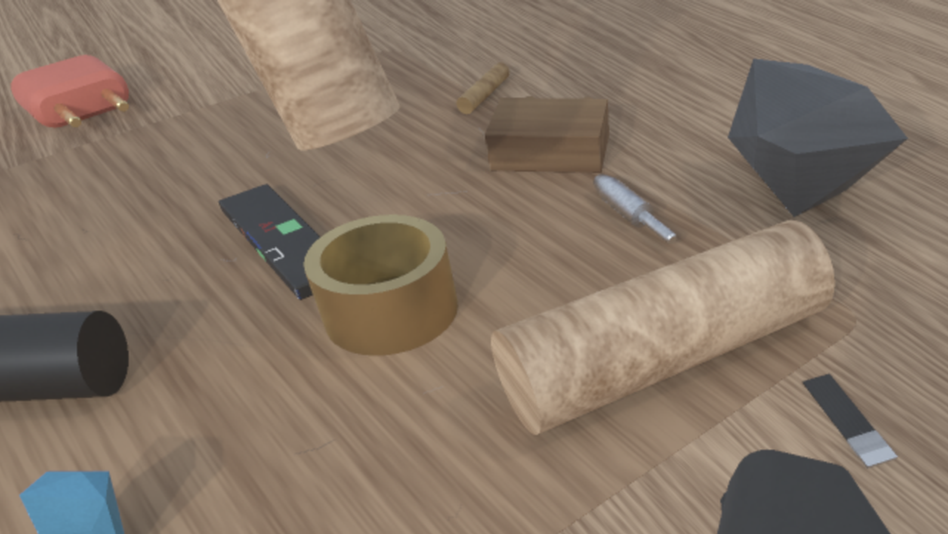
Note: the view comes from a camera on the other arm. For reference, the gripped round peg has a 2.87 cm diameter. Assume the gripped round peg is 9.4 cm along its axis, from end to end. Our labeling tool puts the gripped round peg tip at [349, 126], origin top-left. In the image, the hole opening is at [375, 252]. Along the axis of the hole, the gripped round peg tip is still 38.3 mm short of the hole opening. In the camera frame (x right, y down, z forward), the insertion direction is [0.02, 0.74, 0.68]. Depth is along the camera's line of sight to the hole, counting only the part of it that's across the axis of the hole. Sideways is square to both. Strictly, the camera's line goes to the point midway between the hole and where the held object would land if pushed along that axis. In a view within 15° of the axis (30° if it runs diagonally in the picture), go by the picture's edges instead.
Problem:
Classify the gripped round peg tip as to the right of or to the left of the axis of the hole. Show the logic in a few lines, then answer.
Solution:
Tip at [349, 126], hole at [375, 252]
Gap along the axis ≈ 38.3 mm
Pushed straight in, it lands at [381, 247]
Its miss has a component of 7.0 px to the right
Scale that way ≈ 3.54 px/mm
Offset = 7.0 / 3.54 = 2.0 mm
Answer: right

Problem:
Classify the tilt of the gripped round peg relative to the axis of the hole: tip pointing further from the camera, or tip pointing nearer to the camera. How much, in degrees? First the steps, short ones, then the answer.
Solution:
If it were straight, the gripped round peg would be seen about 65° from end-on
It's seen about 81° from end-on
Its top leans 81 - 65 = 16° further from the camera, so its tip points nearer to the camera
Answer: nearer, 16°

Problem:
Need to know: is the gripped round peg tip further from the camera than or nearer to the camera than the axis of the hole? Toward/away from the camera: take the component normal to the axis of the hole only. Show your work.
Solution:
Tip at [349, 126], hole at [375, 252]
Gap along the axis ≈ 38.3 mm
Pushed straight in, it lands at [381, 247]
Its miss has a component of 3.3 px further from the camera
Scale that way ≈ 1.87 px/mm
Offset = 3.3 / 1.87 = 1.8 mm
Answer: further

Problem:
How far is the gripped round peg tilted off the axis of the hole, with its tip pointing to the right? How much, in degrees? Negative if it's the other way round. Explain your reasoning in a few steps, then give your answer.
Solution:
Tip at [349, 126]
30 mm back along its center line: [290, 10]
If it were straight, that would be at [318, 9]
The difference has a component of 26.9 px to the left
At about 4.3 px/mm, that's 26.9 / 4.3 = 6.3 mm
Its top leans asin(6.3 / 30) = 12° that way, so its tip points to the right
Answer: 12

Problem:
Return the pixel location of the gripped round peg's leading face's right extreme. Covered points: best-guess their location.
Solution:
[399, 105]

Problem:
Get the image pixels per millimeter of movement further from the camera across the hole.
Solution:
1.9

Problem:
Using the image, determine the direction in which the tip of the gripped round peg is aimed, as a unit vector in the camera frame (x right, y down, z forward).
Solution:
[0.30, 0.80, 0.51]

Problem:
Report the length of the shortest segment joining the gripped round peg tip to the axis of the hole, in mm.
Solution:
2.6 mm
